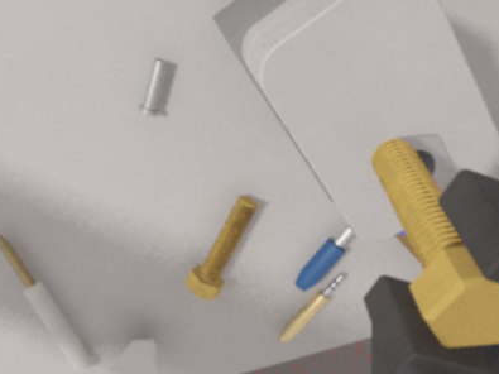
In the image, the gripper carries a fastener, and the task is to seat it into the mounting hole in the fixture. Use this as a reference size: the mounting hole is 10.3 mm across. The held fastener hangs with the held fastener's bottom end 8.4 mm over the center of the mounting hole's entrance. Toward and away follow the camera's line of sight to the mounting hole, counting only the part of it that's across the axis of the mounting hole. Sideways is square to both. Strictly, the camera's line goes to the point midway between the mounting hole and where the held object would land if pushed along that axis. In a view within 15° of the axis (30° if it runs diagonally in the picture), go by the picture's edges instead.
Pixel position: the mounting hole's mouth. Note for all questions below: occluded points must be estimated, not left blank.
[415, 169]
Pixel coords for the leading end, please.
[391, 156]
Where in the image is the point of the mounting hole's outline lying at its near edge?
[402, 157]
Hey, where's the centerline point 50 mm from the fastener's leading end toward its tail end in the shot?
[480, 312]
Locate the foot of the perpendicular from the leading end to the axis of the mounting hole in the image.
[428, 181]
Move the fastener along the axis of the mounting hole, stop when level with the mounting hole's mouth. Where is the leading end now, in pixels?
[379, 144]
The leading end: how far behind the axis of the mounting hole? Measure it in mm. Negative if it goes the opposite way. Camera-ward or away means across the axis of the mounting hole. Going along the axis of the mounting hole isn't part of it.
-12.0
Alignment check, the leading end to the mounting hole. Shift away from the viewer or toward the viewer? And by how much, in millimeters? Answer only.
away, 12.0 mm
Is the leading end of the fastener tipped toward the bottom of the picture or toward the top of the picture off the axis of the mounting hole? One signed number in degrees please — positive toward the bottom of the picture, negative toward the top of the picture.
-9
